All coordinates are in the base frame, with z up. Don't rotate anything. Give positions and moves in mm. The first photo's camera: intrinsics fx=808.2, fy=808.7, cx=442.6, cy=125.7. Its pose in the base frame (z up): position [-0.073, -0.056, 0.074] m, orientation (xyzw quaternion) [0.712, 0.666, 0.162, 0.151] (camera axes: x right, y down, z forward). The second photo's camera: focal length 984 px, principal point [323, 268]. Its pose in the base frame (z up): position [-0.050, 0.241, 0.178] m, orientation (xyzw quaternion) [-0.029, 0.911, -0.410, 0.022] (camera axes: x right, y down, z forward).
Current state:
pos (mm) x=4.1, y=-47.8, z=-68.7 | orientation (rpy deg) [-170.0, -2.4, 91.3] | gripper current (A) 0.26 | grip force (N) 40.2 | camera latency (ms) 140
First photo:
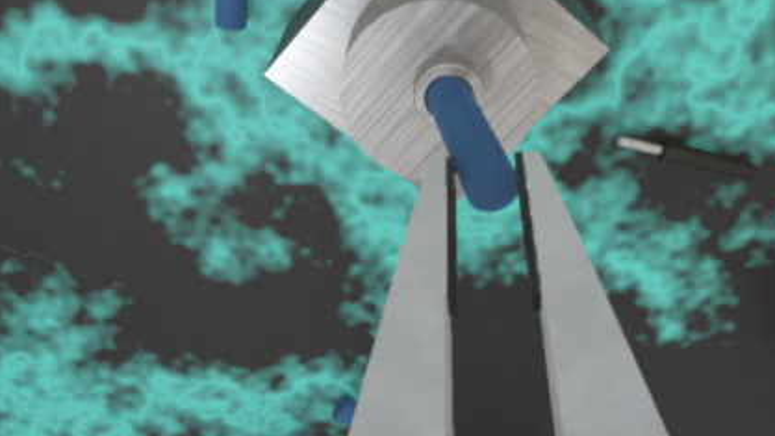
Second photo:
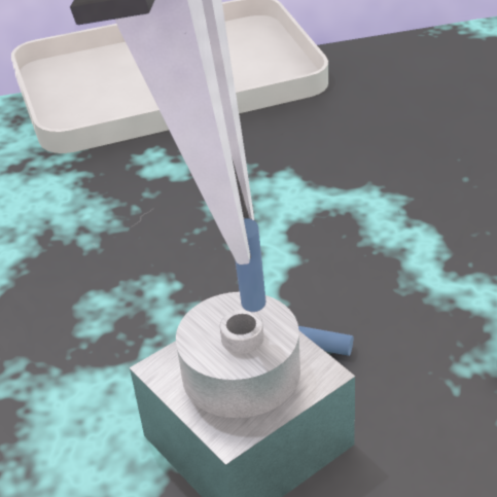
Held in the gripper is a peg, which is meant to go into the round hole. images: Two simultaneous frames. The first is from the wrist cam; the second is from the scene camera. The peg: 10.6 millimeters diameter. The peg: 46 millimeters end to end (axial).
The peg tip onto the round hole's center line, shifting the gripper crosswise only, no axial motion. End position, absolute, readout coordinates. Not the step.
x=10.2, y=-47.6, z=-68.7
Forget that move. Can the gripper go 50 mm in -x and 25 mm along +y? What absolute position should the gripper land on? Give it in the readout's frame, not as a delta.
x=-45.9, y=-22.8, z=-68.7
